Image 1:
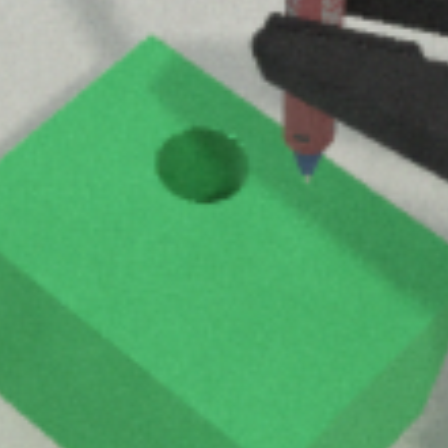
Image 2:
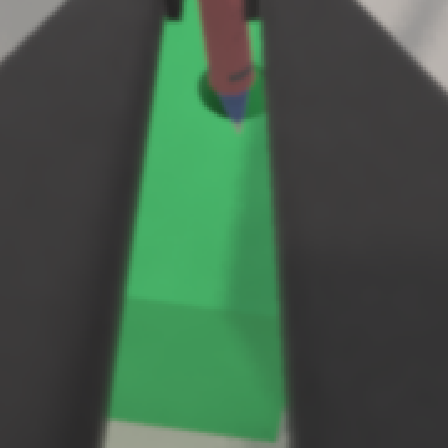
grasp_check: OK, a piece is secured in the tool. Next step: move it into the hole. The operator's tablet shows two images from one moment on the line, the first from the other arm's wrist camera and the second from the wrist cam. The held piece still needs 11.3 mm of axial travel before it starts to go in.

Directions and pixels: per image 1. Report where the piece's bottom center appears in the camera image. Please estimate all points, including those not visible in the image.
(306, 181)

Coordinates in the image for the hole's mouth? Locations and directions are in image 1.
(202, 164)

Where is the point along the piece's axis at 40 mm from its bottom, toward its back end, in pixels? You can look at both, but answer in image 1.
(313, 29)

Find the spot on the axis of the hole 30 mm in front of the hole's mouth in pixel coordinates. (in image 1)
(220, 43)

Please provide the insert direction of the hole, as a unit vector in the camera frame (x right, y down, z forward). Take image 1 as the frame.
[0.02, 0.52, 0.85]

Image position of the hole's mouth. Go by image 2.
(236, 87)

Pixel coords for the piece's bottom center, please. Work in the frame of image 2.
(239, 131)

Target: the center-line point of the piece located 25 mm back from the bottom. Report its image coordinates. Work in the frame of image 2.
(225, 32)

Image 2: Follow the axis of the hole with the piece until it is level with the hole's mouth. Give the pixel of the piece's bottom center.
(234, 169)

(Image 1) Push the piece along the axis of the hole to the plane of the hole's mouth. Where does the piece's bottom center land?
(296, 223)

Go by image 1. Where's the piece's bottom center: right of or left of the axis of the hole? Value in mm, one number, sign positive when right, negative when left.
+16.7

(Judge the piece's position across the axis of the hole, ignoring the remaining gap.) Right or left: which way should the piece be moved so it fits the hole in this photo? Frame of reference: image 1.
left

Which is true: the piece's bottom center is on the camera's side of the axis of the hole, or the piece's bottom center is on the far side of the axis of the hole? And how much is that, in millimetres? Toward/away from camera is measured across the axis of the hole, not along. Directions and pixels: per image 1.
camera's side, 8.3 mm

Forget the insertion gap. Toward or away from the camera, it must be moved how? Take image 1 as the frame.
Away from the camera

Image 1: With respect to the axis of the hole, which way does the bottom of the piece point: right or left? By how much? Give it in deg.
right, 5.8 deg

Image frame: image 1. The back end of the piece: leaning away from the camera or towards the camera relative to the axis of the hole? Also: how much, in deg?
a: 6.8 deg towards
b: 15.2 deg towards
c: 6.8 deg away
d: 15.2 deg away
a
